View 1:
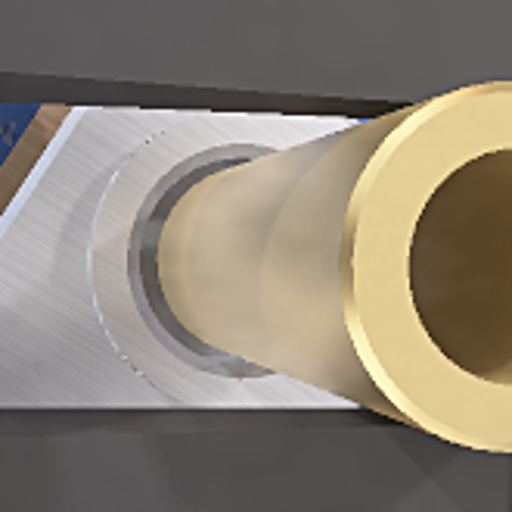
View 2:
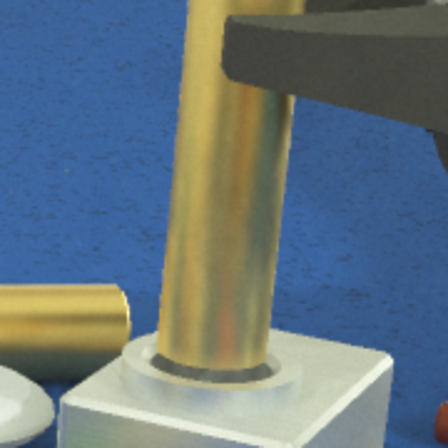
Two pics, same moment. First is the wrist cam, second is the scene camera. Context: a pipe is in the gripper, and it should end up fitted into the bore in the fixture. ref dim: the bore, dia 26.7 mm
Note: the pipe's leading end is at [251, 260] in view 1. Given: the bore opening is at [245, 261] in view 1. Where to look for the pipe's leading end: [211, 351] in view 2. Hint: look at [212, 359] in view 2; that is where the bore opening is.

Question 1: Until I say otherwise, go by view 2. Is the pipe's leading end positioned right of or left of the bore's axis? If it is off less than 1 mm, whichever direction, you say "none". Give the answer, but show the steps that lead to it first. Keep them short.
Tip at [211, 351], bore at [212, 359]
Gap along the axis ≈ 1.9 mm
Pushed straight in, it lands at [210, 359]
Its miss has a component of 1.5 px left
Scale that way ≈ 4.64 px/mm
Offset = 1.5 / 4.64 = 0.3 mm
Answer: none
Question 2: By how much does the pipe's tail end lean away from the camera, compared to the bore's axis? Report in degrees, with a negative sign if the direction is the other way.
0
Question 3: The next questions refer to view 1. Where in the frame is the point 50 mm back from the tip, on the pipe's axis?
[354, 263]
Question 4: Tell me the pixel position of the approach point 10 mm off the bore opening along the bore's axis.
[261, 261]
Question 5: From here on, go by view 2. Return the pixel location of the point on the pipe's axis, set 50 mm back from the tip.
[234, 124]
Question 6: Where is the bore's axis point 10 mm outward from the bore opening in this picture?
[216, 315]
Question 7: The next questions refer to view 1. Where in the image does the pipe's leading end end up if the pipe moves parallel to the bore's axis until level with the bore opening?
[248, 260]
